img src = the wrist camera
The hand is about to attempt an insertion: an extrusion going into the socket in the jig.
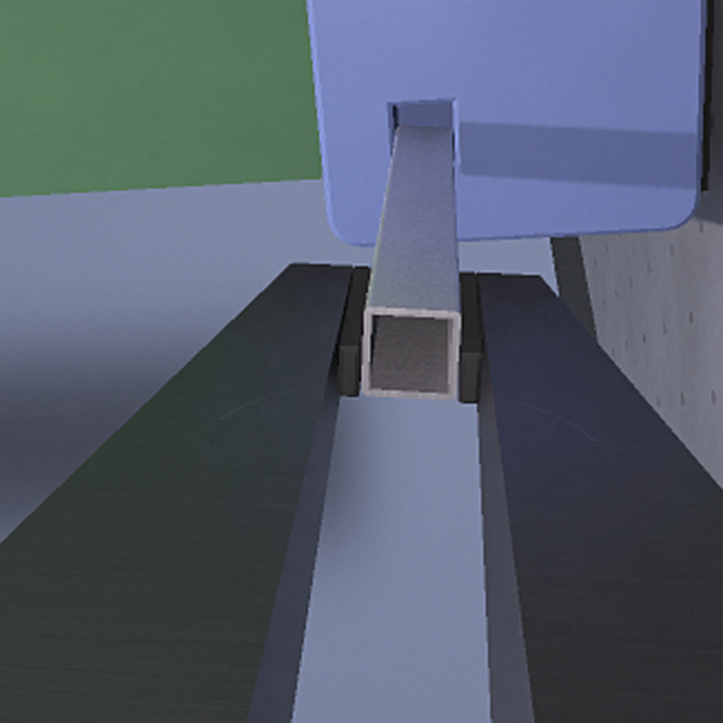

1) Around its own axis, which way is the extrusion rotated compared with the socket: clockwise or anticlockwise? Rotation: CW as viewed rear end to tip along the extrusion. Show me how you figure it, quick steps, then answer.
Across its tip, its midline runs from (395,152) to (450,155)
Matched to the socket, that would run from (395,155) to (451,152)
So it's rolled about 6° clockwise
Answer: Clockwise
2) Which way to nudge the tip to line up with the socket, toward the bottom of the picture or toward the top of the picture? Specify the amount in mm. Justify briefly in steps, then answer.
Tip at (423,153), socket at (424,134)
Gap along the axis ≈ 6.6 mm
Pushed straight in, it lands at (423,144)
Its miss has a component of 9.8 px toward the bottom of the picture
Scale that way ≈ 5.26 px/mm
Offset = 9.8 / 5.26 = 1.9 mm
Answer: 1.9 mm up
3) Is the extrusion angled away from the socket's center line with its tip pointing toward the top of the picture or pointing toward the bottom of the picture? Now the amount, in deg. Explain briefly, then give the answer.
Tip at (423,153)
50 mm back along its center line: (418,232)
If it were straight, that would be at (418,250)
The difference has a component of 17.6 px toward the top of the picture
At about 6.71 px/mm, that's 17.6 / 6.71 = 2.6 mm
Its rear end leans asin(2.6 / 50) = 3° that way, so its tip points toward the bottom of the picture
Answer: 3° down
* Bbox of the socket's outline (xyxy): [392, 103, 455, 165]
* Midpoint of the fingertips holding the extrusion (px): (414,290)
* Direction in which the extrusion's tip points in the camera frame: [0.07, -0.32, 0.94]
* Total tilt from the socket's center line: 3°
